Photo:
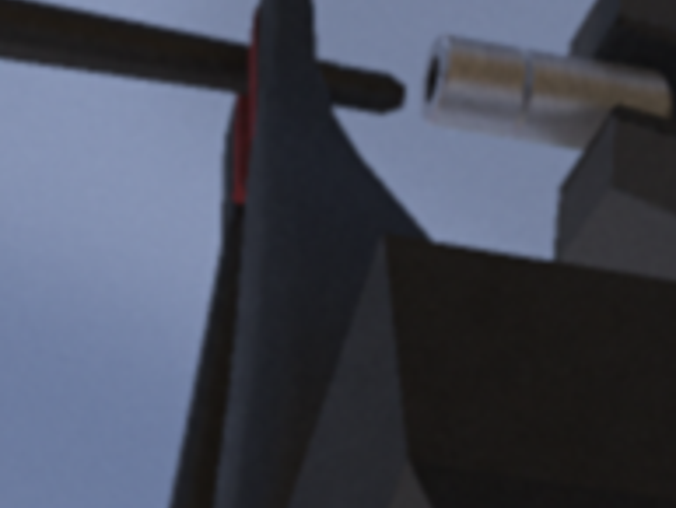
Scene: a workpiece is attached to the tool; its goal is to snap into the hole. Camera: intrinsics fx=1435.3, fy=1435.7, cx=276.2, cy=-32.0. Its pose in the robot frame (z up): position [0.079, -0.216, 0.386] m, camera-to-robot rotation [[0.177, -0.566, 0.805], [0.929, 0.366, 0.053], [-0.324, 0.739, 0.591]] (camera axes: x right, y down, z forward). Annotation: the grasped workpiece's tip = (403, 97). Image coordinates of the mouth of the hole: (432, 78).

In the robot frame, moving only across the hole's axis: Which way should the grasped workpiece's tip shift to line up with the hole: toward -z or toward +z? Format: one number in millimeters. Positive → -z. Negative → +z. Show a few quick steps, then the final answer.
Move toward the bottom of the picture ≈ -2.3 mm, along [-0.64, 0.20, 0.74]
Move further from the camera ≈ 2.6 mm, along [0.75, -0.06, 0.66]
z: -2.3 × 0.74 + 2.6 × 0.66 = 0.0 mm
So: 0.0
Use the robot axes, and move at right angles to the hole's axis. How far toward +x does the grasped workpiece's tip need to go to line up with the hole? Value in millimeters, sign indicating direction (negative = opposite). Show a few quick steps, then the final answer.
Move toward the bottom of the picture ≈ -2.3 mm, along [-0.64, 0.20, 0.74]
Move further from the camera ≈ 2.6 mm, along [0.75, -0.06, 0.66]
x: -2.3 × -0.64 + 2.6 × 0.75 = 3.4 mm
So: 3.4
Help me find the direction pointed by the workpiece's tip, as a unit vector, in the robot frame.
[0.17, 0.98, -0.11]
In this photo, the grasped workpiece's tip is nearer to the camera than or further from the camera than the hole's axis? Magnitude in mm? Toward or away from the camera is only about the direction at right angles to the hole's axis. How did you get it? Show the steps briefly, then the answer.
Tip at (403, 97), hole at (432, 78)
Gap along the axis ≈ 3.3 mm
Pushed straight in, it lands at (434, 102)
Its miss has a component of 6.5 px nearer to the camera
Scale that way ≈ 2.48 px/mm
Offset = 6.5 / 2.48 = 2.6 mm
So: 2.6 mm nearer
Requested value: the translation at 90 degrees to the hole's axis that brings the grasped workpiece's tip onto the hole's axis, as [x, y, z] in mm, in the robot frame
[3.4, -0.6, 0.0]
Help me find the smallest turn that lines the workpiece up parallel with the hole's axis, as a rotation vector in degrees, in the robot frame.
[0, 0, 0]
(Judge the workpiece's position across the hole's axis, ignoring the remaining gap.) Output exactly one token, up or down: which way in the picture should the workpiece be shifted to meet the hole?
up
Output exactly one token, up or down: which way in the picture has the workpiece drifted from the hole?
down
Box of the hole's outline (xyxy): [425, 56, 438, 101]
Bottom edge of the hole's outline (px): (428, 101)
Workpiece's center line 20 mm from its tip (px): (203, 62)
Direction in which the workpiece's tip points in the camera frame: [0.98, 0.18, 0.12]
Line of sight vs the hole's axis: 76°
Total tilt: 0°
